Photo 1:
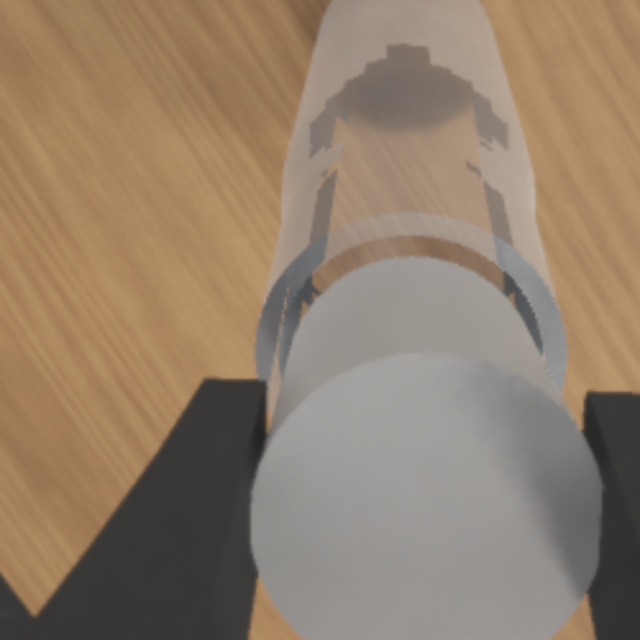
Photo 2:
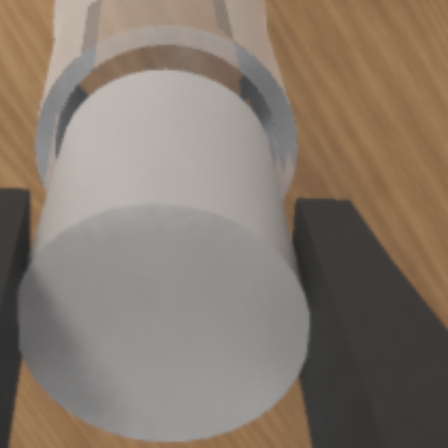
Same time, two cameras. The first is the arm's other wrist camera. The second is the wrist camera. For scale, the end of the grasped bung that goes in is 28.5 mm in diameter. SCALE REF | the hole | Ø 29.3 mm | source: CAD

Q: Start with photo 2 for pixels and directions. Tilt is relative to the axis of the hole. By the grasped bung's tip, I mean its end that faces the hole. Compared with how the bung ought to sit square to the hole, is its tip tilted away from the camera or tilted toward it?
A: Toward it
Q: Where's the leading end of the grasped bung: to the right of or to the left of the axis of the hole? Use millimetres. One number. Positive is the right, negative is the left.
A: -0.1
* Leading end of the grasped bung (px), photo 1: (411, 376)
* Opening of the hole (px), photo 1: (410, 358)
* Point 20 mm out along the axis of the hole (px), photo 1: (411, 461)
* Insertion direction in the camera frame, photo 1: [0.03, -0.24, 0.97]
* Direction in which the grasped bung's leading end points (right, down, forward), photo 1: [0.00, -0.15, 0.99]
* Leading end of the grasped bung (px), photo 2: (165, 162)
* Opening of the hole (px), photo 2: (165, 148)
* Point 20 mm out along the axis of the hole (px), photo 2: (169, 231)
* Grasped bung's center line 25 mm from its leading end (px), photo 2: (161, 297)
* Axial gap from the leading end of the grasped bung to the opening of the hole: 4.0 mm
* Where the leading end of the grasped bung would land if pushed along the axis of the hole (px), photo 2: (164, 148)
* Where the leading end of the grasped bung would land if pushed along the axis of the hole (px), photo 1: (411, 358)
